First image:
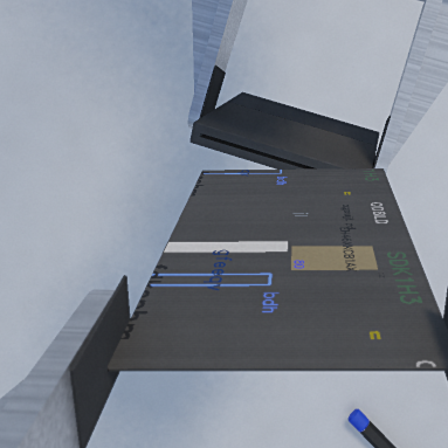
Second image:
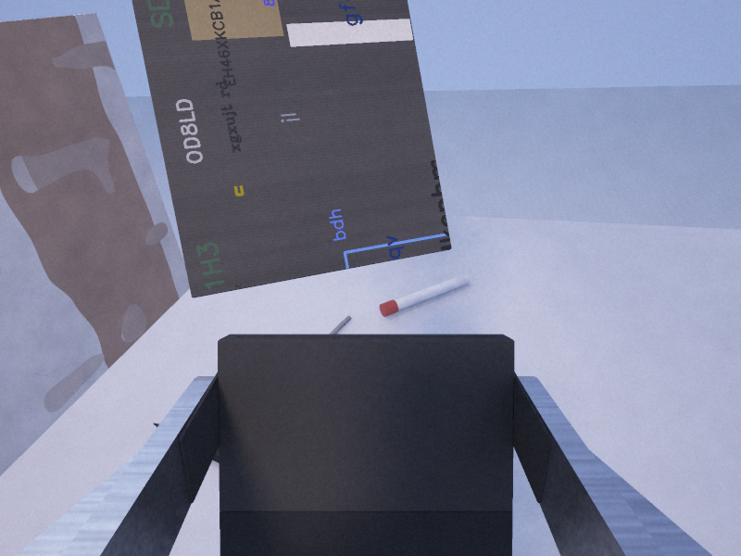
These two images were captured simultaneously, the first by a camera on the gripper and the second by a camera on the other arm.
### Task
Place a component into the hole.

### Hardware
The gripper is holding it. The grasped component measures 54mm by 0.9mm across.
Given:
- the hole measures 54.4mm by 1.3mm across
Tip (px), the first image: (292, 170)
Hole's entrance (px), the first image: (278, 158)
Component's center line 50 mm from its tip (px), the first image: (288, 253)
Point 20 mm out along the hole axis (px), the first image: (263, 178)
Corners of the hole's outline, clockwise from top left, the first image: (203, 134), (356, 180), (355, 184), (202, 137)
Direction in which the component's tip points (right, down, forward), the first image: [0.02, -0.33, 0.94]
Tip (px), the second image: (331, 272)
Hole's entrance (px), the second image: (366, 336)
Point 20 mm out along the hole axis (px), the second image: (366, 241)
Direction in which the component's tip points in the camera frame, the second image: [0.18, 0.98, 0.04]
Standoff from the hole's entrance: 13.7 mm
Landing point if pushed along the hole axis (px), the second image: (331, 338)
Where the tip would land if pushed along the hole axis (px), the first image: (301, 157)
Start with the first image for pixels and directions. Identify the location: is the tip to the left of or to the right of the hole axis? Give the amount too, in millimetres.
Right, 7.6 mm
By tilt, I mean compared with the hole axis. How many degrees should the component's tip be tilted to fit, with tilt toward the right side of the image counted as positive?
10.2°
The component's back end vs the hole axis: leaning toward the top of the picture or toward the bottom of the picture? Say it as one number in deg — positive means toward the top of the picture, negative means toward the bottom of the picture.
-2.4
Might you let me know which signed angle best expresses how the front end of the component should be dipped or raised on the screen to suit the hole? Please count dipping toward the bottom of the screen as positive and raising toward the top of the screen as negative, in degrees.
+2.4°
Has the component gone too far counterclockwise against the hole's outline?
Yes
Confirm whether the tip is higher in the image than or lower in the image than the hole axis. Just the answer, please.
Higher
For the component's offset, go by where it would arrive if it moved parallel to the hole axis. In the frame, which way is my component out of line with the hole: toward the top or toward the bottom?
top
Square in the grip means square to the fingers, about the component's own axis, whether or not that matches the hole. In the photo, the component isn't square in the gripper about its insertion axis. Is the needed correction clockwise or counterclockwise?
Clockwise
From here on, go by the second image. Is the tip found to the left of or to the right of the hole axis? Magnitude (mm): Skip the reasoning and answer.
Left, 7.2 mm
